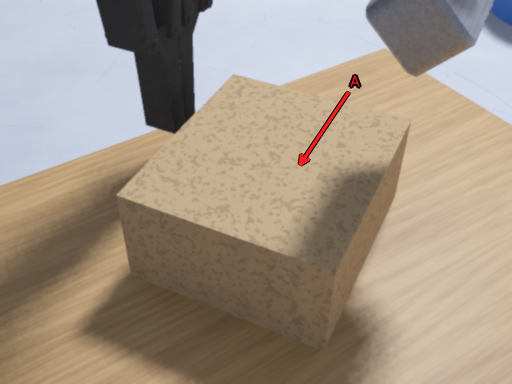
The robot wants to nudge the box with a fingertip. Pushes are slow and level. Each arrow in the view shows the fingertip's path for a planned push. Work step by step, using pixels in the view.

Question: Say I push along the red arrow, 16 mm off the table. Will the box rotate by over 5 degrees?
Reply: Center of mass: [273, 196]
Path: [348, 92] to [300, 164]
The line of the push goes through the center of mass.
That leaves almost no lever to turn it.
Answer: No
